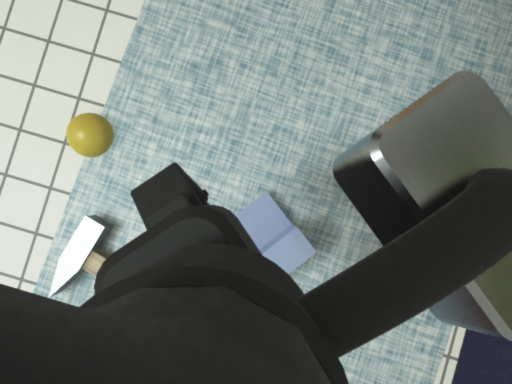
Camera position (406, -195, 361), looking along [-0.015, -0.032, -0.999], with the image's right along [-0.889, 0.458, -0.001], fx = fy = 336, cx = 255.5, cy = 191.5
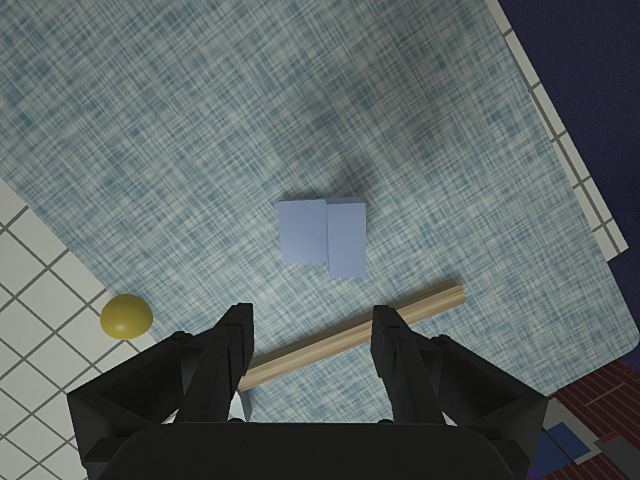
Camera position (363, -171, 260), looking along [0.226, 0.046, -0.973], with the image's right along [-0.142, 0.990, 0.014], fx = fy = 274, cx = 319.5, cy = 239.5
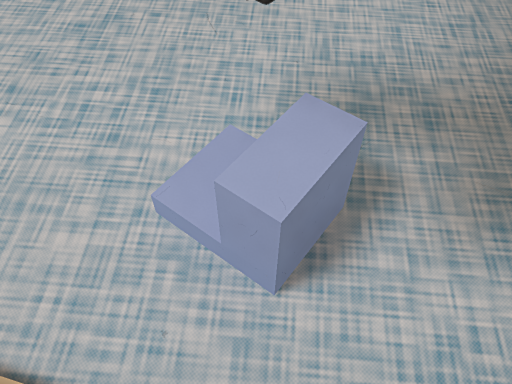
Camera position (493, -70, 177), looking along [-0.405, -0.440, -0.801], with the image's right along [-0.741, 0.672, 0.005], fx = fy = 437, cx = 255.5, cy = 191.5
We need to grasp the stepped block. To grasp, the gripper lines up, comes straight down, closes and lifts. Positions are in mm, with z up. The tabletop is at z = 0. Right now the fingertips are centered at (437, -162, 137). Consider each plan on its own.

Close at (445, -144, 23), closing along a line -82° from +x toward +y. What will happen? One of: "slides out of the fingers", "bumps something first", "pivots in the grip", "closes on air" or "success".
success

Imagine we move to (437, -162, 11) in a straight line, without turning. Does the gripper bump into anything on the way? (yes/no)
yes

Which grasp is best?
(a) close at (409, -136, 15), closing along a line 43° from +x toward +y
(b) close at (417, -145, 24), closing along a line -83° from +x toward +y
(b)

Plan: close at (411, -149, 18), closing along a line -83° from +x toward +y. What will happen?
It's held firmly, and lifts cleanly.

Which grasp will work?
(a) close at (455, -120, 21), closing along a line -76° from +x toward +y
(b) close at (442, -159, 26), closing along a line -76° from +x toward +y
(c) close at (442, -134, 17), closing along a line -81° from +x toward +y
(c)

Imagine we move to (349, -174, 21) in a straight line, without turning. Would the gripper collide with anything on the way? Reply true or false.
true

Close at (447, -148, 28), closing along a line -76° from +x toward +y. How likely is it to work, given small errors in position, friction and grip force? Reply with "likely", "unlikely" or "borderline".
borderline

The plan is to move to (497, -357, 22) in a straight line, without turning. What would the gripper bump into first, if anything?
Nothing

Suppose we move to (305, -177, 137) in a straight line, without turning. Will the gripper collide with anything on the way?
No.
